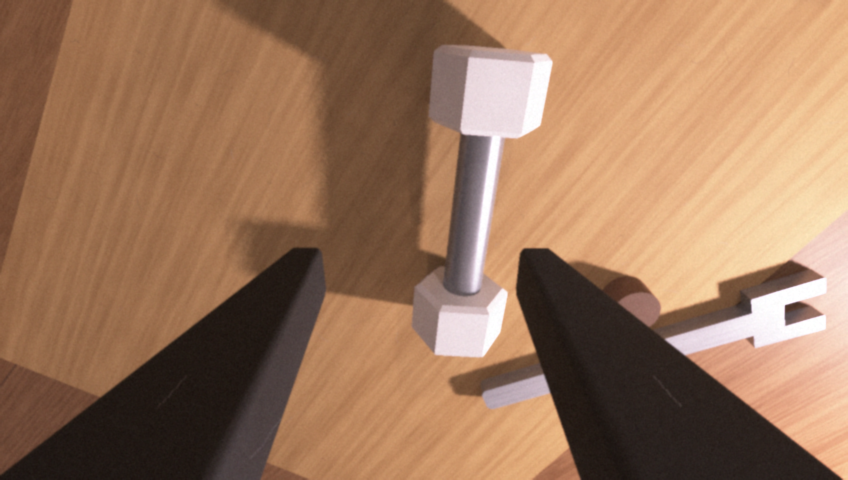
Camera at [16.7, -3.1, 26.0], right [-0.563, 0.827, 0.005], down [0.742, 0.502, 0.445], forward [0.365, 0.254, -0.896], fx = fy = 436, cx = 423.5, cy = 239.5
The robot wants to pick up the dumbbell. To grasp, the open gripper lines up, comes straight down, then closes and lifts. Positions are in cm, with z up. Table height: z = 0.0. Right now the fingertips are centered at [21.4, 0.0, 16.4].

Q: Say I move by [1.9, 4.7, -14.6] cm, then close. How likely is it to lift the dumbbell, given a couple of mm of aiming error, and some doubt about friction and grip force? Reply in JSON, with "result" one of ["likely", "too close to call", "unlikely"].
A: {"result": "likely"}

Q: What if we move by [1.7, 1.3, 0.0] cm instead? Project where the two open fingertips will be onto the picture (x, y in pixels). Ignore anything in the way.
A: [337, 338] and [514, 338]

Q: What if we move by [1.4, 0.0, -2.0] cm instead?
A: [315, 270] and [474, 270]

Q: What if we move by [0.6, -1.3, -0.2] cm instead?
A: [269, 260] and [461, 260]

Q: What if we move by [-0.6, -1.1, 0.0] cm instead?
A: [293, 231] and [495, 231]

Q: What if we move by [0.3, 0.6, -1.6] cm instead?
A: [348, 258] and [516, 258]

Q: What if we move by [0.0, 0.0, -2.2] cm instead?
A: [338, 233] and [502, 233]

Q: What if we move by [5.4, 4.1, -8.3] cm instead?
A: [378, 303] and [478, 303]

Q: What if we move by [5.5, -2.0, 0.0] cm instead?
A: [171, 374] and [342, 374]
